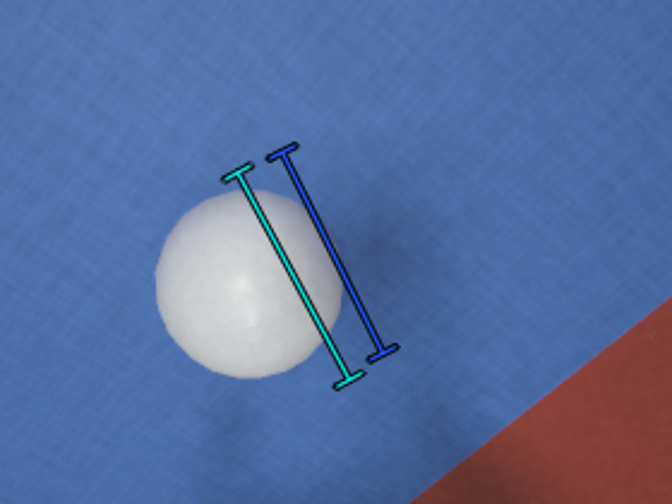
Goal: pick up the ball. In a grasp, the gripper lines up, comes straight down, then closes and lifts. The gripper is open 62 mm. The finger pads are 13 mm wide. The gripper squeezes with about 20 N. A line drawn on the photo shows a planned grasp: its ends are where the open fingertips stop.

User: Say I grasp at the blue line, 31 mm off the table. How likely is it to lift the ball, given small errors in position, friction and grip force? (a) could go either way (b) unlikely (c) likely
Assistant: b
